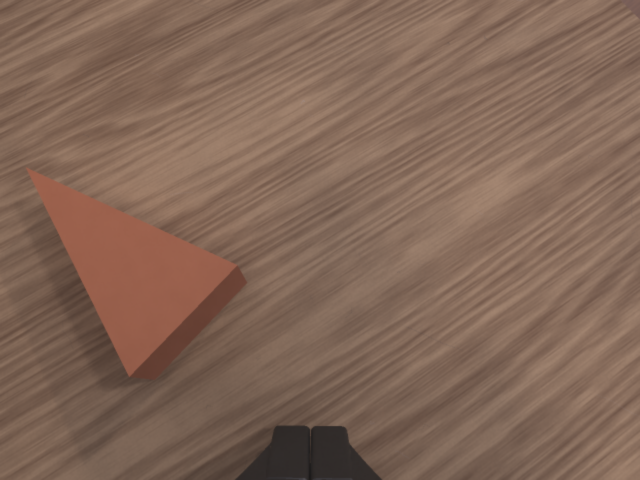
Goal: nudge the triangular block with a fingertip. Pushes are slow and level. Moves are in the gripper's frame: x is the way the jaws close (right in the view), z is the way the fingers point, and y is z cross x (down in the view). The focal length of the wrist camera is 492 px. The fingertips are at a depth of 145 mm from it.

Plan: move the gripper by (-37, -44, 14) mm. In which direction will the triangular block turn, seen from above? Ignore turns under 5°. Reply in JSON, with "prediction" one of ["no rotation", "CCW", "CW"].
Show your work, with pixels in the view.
The push goes from (310, 453) to (197, 298).
In the view, it goes mostly up.
The center of mass is at (141, 274). Projected to the push's height, it's at (149, 280).
The push's line passes right of the center of mass.
Pushing up, right of the center of mass, turns it counterclockwise.
Answer: {"prediction": "CCW"}

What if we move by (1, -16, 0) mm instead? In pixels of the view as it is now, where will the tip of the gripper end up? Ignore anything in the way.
(315, 400)

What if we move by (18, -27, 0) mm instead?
(371, 364)
